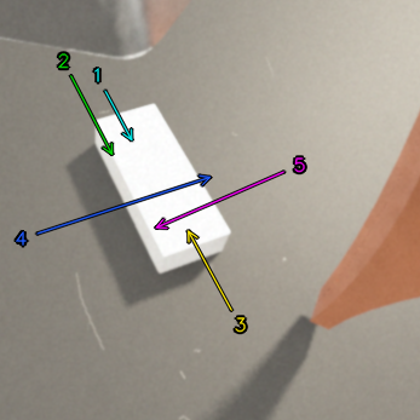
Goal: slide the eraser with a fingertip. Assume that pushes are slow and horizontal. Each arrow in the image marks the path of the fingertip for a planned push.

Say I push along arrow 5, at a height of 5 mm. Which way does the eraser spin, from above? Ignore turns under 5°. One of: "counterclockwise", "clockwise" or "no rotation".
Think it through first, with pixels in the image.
The push goes from (283, 171) to (156, 227).
In the image, it goes mostly left.
The center of mass is at (156, 183).
The push's line passes below the center of mass.
Pushing left, below the center of mass, turns it clockwise.
Answer: clockwise
